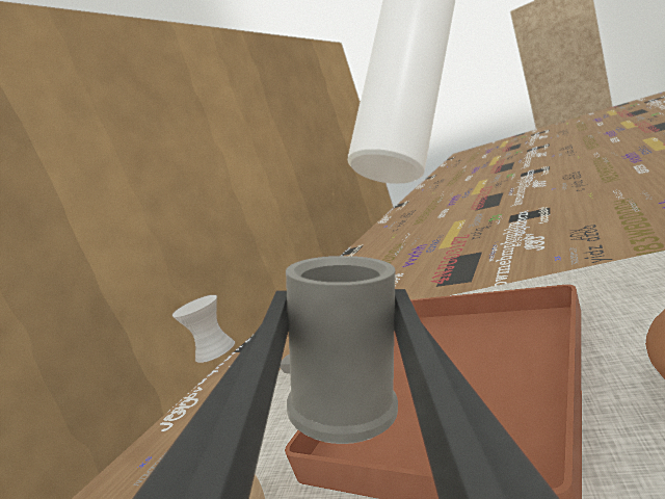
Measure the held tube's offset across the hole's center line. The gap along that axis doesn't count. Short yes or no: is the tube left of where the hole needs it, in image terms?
No
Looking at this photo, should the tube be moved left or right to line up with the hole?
It should be moved left.
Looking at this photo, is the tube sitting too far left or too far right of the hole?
It's sitting too far right.
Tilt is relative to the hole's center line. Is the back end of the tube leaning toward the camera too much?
No
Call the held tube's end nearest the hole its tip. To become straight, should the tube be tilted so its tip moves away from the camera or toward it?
It should be tilted so its tip moves away from the camera.
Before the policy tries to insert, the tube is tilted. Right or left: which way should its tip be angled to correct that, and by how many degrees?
Right, 11.4 degrees
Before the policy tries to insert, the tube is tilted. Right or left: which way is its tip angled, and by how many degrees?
Left, 11.4 degrees
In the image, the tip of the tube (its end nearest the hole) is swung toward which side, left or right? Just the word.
left
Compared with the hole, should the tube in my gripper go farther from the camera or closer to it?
It should go closer to the camera.
